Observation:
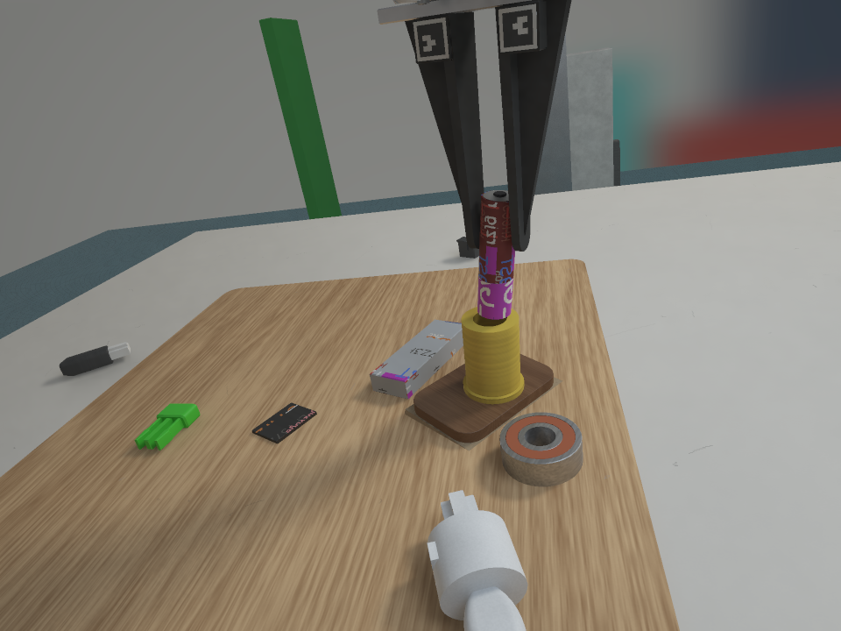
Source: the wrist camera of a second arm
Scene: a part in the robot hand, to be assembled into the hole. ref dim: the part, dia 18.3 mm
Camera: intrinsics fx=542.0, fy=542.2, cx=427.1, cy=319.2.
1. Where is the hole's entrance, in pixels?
[489, 318]
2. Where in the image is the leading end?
[494, 311]
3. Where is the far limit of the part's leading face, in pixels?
[493, 303]
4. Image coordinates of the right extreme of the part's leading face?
[510, 311]
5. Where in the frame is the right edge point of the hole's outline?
[507, 317]
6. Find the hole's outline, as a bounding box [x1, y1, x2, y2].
[472, 309, 507, 326]
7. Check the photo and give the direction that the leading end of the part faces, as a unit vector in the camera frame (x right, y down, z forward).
[0.02, 0.85, 0.52]
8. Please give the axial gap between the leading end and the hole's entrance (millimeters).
3.7 mm
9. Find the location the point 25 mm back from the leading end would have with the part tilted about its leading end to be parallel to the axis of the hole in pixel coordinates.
[492, 269]
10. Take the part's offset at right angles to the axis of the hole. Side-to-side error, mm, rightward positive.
2.5 mm
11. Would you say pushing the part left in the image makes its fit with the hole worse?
No
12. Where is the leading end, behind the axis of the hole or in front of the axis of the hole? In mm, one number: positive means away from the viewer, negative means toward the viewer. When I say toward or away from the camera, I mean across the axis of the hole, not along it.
+0.7
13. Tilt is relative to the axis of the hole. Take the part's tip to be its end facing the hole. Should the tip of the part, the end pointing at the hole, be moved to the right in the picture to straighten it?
Yes
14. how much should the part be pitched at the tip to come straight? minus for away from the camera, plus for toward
+2°
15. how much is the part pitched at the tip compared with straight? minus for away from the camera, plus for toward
-2°
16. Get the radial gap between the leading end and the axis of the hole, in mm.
2.6 mm
